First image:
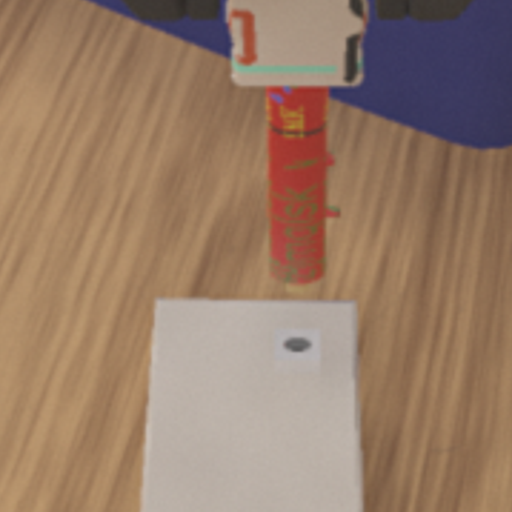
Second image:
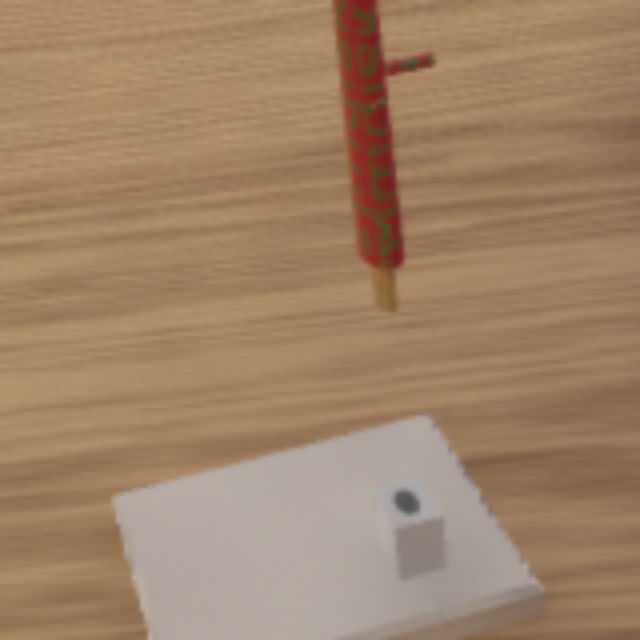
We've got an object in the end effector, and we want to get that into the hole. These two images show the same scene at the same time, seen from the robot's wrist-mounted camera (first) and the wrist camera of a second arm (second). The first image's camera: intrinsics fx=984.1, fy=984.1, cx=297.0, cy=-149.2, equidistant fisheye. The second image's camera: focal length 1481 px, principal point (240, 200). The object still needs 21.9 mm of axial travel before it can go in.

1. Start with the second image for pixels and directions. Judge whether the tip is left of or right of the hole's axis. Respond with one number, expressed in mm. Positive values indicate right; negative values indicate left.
0.0
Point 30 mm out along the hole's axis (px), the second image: (377, 222)
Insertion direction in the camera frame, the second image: [0.13, 0.88, 0.45]
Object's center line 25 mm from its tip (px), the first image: (297, 192)
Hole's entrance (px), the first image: (297, 344)
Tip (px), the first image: (297, 286)
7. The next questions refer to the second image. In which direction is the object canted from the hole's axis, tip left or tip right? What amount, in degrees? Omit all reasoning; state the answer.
0°
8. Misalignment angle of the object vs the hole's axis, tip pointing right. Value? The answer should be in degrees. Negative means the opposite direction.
0
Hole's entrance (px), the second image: (406, 502)
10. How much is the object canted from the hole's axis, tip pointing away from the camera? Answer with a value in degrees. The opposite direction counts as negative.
0
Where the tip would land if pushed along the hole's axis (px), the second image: (406, 502)
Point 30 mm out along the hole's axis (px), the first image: (297, 260)
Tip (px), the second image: (386, 303)
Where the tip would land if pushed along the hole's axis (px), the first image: (297, 344)
